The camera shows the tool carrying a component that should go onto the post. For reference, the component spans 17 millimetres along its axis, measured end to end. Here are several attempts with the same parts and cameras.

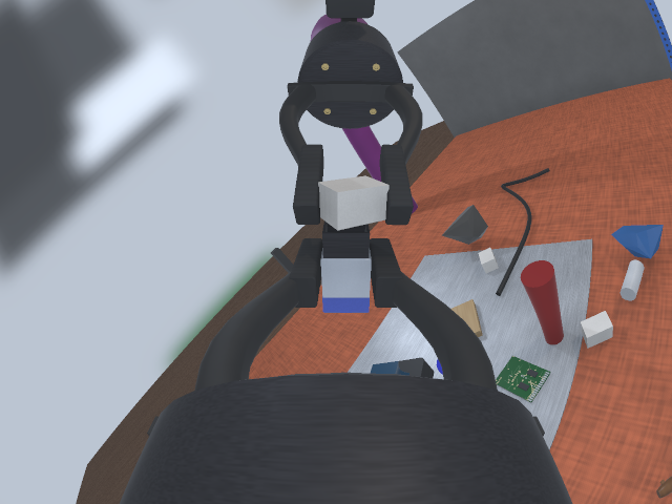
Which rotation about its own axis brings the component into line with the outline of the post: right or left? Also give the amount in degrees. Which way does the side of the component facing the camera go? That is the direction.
30 degrees left

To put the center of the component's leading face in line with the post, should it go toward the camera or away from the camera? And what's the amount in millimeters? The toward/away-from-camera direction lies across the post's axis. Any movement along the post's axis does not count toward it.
0.3 mm toward

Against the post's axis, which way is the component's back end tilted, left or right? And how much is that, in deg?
1 degree right

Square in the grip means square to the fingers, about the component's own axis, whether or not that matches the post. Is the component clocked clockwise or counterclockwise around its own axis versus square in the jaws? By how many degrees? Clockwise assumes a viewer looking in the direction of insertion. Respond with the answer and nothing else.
30 degrees counterclockwise
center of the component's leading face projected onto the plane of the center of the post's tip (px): x=352, y=226
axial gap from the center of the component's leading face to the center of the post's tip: 4.1 mm

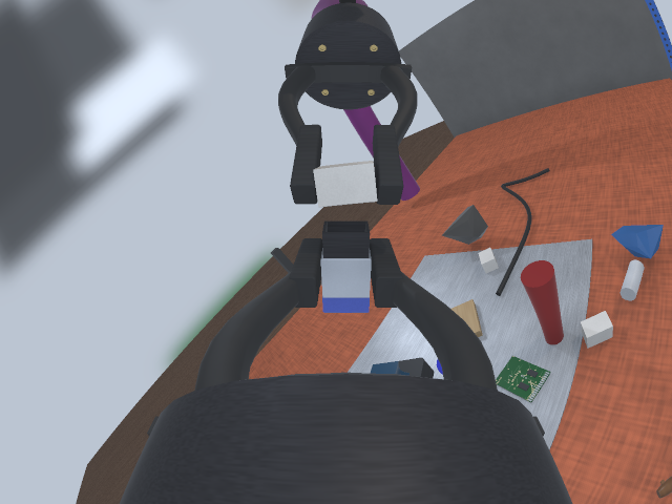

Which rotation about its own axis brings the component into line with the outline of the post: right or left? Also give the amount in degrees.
4 degrees right

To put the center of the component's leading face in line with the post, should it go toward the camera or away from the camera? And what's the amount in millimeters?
3.7 mm toward

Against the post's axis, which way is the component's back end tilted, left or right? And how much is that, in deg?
7 degrees left

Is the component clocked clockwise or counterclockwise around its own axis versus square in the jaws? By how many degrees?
3 degrees clockwise
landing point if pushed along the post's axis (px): x=348, y=223
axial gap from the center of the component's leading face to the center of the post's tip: 11.6 mm

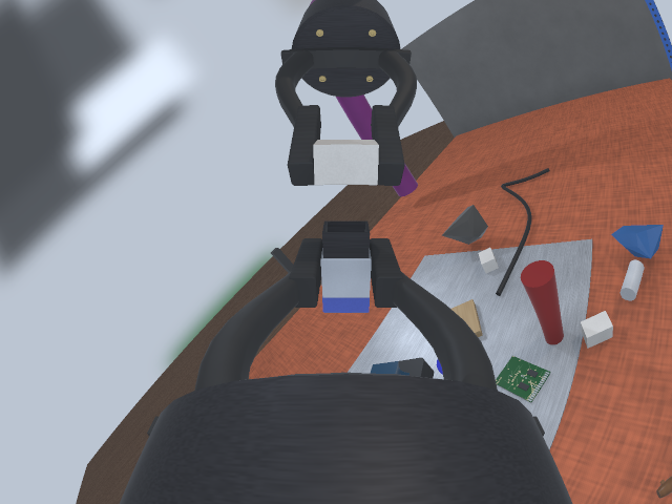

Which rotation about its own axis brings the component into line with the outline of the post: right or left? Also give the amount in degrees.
0 degrees

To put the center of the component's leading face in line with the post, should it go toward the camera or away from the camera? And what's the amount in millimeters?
0.0 mm

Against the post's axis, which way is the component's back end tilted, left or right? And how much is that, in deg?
0 degrees

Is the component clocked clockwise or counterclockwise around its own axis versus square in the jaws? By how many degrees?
0 degrees
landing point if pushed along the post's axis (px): x=346, y=226
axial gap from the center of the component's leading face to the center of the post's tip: 22.4 mm

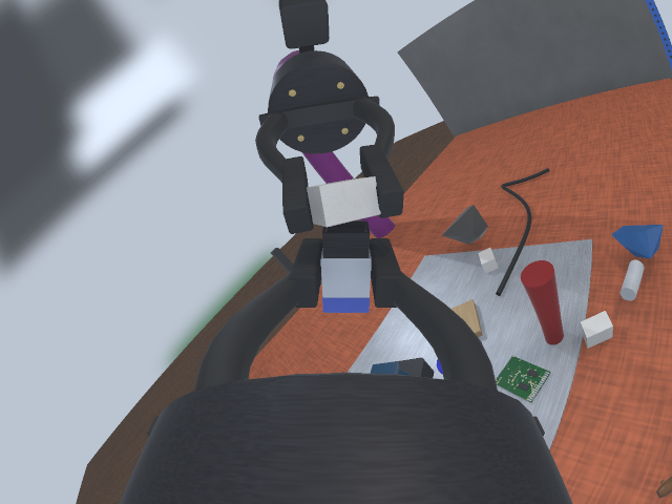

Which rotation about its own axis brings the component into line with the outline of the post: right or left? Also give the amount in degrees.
26 degrees left

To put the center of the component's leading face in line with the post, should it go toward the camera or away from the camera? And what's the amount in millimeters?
4.4 mm away

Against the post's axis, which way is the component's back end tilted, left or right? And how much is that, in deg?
9 degrees left

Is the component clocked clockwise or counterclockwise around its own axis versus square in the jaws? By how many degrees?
20 degrees counterclockwise
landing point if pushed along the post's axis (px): x=345, y=230
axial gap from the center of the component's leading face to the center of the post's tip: 5.6 mm

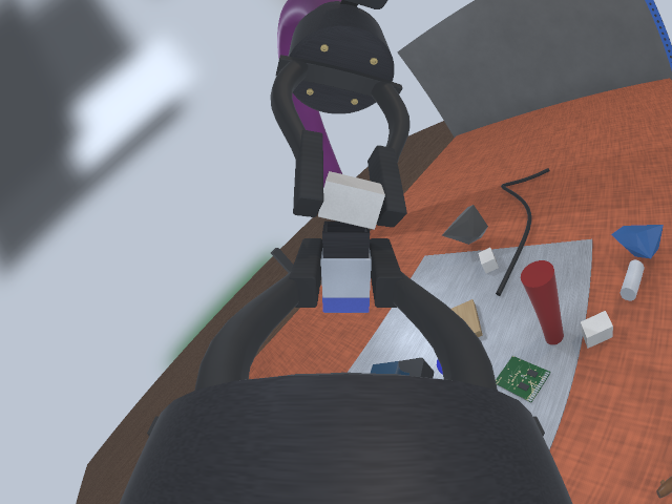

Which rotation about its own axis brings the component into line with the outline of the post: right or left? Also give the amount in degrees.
1 degree right

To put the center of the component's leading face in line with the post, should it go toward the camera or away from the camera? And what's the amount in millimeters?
2.6 mm toward

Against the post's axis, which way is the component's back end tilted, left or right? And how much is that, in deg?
14 degrees right

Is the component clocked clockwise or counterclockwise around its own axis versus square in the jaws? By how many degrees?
15 degrees clockwise
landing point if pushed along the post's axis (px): x=346, y=224
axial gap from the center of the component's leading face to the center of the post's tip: 4.4 mm

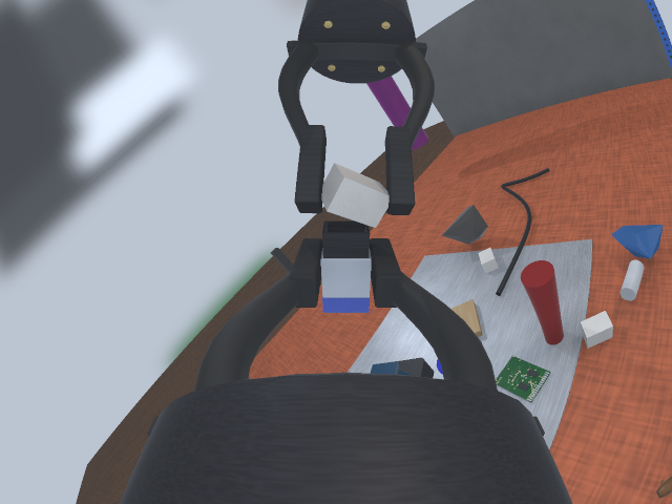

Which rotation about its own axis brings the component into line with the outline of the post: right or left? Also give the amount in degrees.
17 degrees left

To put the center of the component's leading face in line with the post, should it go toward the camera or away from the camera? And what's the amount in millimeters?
3.1 mm toward

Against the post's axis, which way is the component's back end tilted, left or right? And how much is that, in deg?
27 degrees right

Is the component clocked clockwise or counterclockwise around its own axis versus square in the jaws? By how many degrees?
19 degrees counterclockwise
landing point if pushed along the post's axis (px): x=346, y=224
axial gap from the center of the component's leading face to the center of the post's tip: 6.8 mm

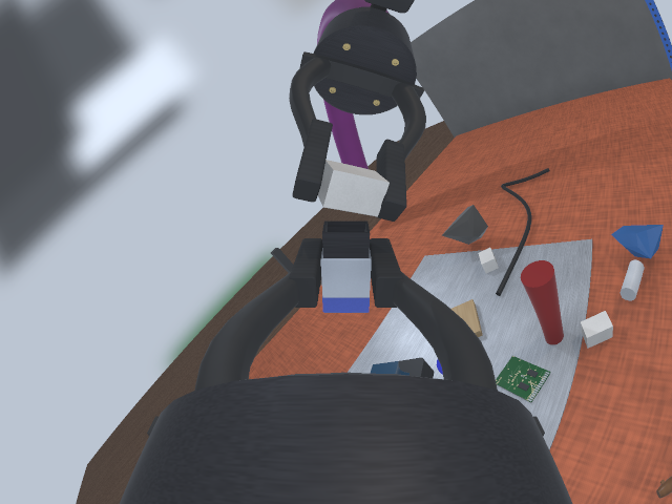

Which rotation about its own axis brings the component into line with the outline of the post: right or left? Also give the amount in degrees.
15 degrees left

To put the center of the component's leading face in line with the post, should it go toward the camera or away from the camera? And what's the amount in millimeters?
2.6 mm toward

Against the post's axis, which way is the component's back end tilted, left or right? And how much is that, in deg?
16 degrees right

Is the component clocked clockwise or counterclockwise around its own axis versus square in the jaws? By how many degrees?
10 degrees counterclockwise
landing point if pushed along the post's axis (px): x=346, y=224
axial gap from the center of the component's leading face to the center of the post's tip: 10.0 mm
